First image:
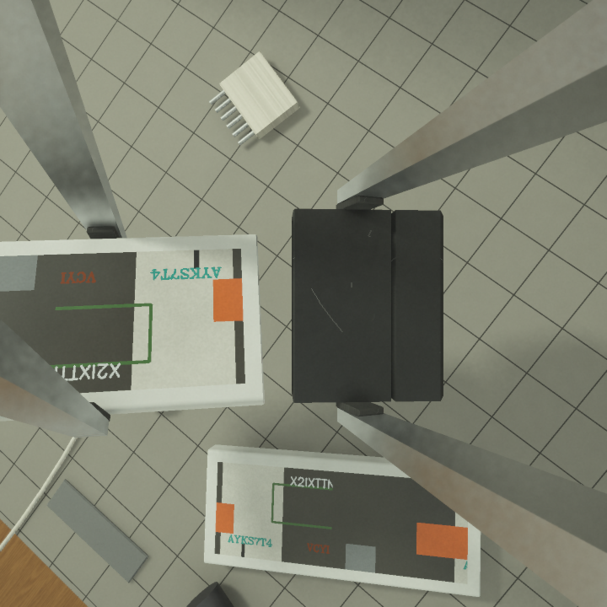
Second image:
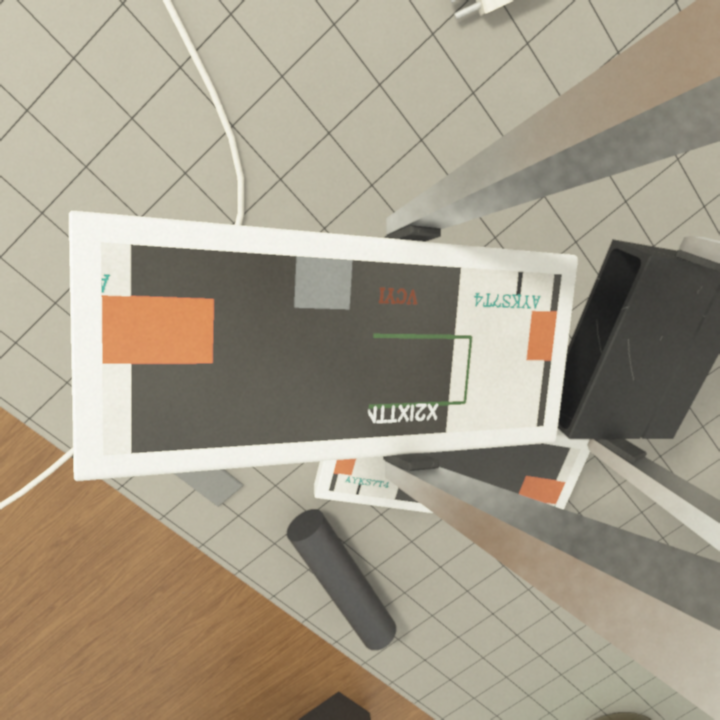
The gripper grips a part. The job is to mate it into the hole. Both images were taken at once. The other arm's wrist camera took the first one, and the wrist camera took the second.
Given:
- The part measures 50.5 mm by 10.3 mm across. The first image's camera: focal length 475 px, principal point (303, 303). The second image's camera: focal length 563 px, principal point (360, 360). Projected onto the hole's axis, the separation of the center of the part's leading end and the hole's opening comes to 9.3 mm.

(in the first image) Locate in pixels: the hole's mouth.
(292, 305)

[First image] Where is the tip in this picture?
(260, 317)

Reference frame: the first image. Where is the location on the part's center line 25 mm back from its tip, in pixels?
(175, 321)

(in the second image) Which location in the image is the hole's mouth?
(589, 342)

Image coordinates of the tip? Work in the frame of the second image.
(553, 349)

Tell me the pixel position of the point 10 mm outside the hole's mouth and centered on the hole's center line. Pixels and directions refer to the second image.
(560, 340)

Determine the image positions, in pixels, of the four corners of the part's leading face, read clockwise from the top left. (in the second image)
(551, 255), (579, 255), (556, 443), (531, 432)

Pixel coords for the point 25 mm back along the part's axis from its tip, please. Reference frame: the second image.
(477, 348)

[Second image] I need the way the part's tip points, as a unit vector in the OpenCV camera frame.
[0.92, -0.01, 0.40]

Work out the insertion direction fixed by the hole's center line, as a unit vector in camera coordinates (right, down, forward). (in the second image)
[0.92, 0.05, 0.39]

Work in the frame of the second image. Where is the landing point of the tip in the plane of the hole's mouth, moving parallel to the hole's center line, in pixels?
(580, 350)

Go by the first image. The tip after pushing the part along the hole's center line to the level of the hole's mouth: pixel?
(292, 317)

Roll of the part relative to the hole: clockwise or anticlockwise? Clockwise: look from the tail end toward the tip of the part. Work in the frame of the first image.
Anticlockwise

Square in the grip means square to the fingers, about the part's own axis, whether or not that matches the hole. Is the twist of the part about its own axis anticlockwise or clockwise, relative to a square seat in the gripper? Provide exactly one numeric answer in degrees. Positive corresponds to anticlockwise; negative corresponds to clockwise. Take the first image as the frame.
-8.5

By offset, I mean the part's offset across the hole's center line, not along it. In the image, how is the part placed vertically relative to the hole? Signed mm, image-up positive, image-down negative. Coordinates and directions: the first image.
-3.4 mm

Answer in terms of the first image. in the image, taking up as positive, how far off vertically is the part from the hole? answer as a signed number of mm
-3.4 mm

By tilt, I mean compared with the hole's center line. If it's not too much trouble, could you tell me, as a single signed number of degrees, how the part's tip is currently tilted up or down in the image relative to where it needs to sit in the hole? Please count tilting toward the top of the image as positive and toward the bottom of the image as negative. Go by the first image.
+2.5°

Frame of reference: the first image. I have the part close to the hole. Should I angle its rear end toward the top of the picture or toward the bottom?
Top

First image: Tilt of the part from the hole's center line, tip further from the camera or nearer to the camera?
Further

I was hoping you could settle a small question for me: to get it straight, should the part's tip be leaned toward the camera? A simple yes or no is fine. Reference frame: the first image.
Yes

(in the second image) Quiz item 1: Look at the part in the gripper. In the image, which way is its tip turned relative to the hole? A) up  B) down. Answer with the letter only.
A

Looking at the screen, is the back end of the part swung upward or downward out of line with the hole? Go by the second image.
downward
